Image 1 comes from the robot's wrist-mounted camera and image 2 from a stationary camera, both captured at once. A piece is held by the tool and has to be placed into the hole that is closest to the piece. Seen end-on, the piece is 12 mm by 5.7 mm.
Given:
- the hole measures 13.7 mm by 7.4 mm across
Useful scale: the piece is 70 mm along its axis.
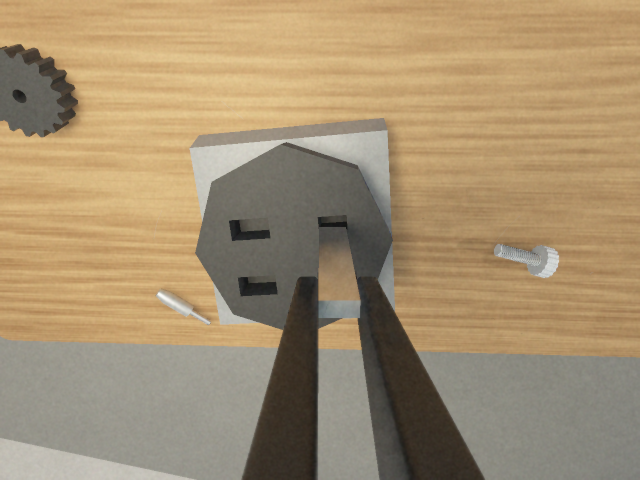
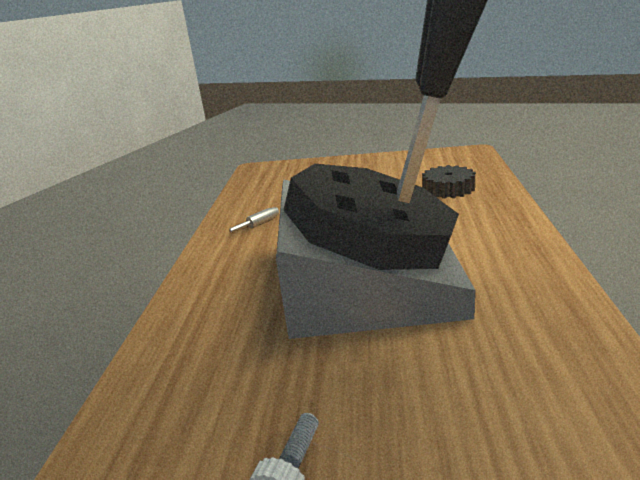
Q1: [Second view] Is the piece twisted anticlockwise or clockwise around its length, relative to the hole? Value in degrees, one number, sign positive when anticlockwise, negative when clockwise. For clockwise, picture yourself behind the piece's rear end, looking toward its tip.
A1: -5

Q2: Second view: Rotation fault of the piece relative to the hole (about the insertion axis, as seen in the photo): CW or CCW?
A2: CW

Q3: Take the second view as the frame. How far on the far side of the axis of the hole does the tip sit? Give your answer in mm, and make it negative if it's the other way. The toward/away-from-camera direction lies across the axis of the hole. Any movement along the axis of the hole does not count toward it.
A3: -1

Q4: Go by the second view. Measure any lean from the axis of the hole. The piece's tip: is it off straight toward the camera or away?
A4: Away, by 4°.
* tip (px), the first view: [332, 232]
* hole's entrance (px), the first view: [332, 223]
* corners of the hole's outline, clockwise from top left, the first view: [317, 217], [346, 214], [347, 230], [319, 232]
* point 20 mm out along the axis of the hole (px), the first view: [330, 235]
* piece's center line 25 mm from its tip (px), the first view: [334, 252]
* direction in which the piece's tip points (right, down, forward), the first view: [0.00, -0.33, 0.94]
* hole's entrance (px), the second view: [400, 214]
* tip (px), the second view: [403, 197]
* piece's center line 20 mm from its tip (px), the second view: [413, 160]
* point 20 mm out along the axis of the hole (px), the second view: [412, 179]
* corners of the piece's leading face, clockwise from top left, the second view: [396, 191], [407, 193], [409, 203], [398, 200]
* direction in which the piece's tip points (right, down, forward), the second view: [-0.18, 0.85, 0.49]
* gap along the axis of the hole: 10 mm
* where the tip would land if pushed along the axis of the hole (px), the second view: [397, 214]
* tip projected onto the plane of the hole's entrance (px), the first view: [333, 227]

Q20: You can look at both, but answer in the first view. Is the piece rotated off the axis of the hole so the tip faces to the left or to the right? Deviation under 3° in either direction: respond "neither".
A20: left

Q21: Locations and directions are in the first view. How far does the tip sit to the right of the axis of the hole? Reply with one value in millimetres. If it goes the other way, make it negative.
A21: 0
